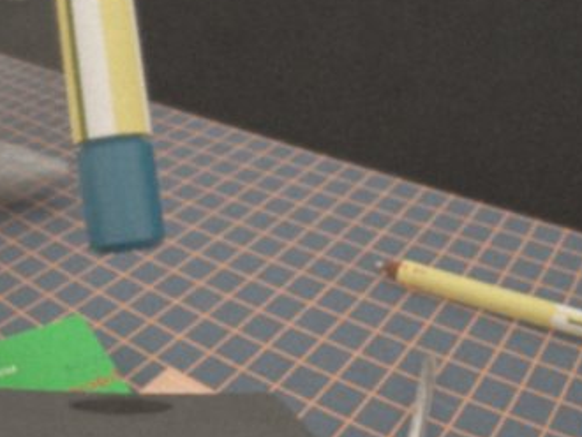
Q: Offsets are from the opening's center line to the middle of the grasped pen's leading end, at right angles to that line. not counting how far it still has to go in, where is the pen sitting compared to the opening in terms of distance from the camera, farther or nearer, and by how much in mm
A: farther, 5 mm

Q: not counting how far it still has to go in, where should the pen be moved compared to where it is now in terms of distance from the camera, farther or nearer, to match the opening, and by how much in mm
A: nearer, 5 mm

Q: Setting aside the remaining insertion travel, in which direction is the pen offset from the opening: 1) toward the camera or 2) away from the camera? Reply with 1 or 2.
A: 2

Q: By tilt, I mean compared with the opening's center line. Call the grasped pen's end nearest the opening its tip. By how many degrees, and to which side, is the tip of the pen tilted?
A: 9° to the right

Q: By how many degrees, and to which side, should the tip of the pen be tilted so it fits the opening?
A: 9° to the left
